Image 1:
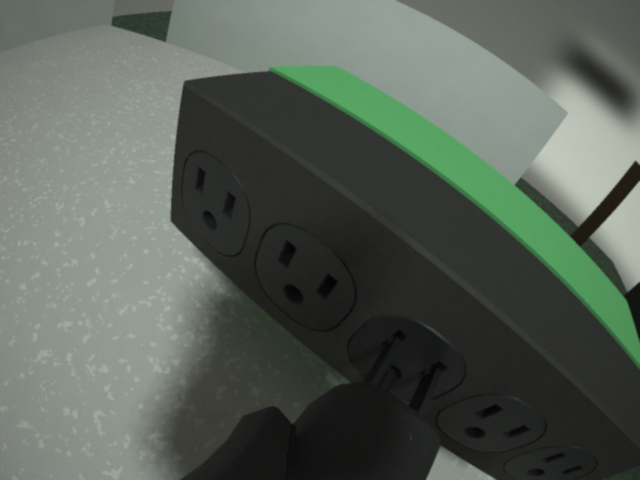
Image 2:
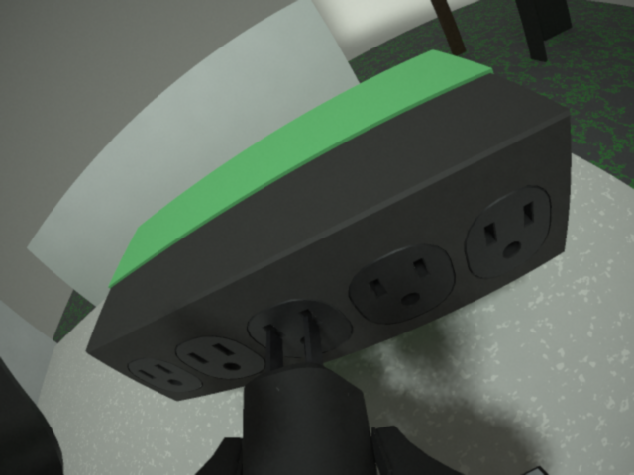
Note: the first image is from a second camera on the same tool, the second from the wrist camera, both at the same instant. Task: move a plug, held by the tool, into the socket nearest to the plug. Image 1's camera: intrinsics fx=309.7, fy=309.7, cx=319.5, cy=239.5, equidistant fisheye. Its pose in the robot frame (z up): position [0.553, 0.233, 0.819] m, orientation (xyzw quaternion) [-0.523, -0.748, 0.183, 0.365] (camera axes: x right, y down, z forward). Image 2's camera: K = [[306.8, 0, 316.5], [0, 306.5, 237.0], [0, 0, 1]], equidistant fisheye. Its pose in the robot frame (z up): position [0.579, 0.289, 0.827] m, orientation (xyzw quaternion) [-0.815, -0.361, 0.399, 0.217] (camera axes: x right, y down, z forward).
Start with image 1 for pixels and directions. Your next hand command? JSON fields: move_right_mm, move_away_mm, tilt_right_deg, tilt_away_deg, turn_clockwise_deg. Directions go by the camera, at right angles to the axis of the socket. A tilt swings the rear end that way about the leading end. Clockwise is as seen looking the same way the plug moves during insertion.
{"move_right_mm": 0.1, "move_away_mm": -0.2, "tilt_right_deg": 0, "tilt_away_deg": 0, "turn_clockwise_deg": 0}
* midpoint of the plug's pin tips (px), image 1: [400, 367]
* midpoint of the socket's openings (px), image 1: [402, 364]
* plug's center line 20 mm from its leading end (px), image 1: [365, 431]
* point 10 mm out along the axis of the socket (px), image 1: [386, 393]
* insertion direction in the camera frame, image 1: [0.53, -0.45, 0.72]
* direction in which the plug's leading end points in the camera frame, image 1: [0.53, -0.45, 0.72]
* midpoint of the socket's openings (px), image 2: [301, 332]
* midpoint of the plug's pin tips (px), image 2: [301, 335]
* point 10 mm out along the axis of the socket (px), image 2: [303, 361]
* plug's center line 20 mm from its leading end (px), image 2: [306, 396]
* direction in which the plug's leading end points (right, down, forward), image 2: [-0.09, -0.63, 0.77]
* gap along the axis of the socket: 0.9 mm
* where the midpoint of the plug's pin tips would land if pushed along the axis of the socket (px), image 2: [301, 332]
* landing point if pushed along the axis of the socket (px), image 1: [402, 364]
